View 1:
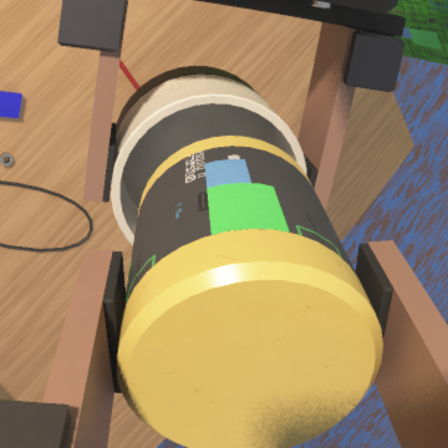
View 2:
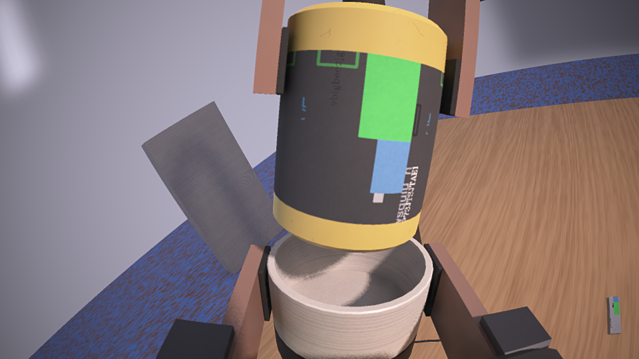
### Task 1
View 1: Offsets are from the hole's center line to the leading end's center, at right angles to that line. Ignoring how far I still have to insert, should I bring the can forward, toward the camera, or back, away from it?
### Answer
I should bring it forward.
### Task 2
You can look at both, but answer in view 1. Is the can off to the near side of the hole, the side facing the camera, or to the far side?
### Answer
far
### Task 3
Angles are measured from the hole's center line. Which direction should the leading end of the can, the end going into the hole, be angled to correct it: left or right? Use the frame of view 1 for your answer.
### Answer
left
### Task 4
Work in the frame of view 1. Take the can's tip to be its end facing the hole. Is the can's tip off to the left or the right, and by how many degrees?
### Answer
The right, 6°
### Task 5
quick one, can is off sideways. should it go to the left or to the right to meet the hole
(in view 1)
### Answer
to the left
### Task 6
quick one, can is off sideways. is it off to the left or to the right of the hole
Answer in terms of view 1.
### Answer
to the right
